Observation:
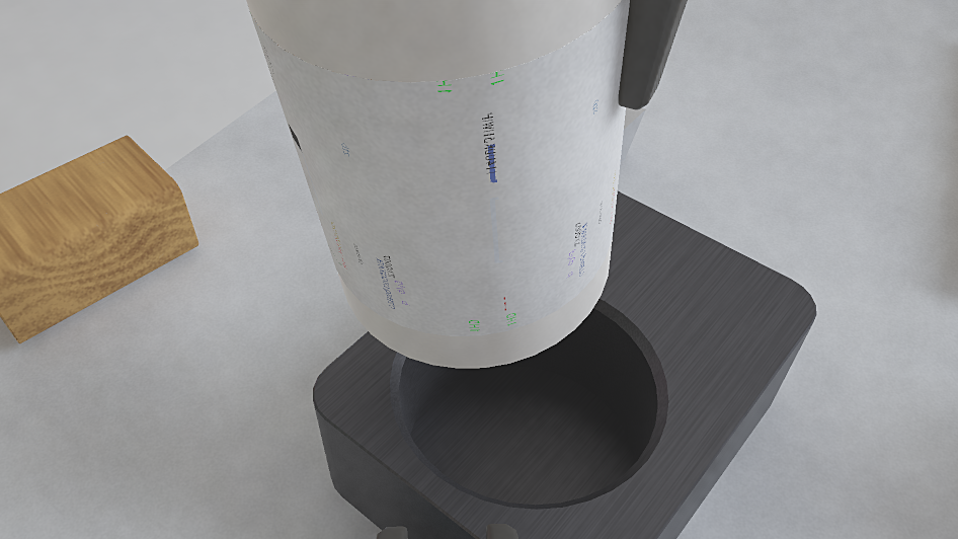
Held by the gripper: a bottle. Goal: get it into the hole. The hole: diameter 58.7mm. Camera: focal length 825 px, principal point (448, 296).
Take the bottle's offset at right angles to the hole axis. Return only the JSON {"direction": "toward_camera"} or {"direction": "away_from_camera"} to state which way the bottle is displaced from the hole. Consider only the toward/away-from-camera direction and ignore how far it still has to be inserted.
{"direction": "away_from_camera"}
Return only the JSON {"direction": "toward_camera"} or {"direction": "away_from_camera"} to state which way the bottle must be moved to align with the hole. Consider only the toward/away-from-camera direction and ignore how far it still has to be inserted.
{"direction": "toward_camera"}
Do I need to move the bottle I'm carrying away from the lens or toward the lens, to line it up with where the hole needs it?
I need to move it toward the lens.
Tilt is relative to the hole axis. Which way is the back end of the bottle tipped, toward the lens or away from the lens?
Toward the lens
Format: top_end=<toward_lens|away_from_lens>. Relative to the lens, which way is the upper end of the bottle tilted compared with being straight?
top_end=toward_lens
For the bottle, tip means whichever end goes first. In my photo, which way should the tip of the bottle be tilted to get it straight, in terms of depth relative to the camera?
Toward the camera
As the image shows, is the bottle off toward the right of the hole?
No
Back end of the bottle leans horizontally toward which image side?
Left
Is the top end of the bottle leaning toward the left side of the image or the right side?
Left side
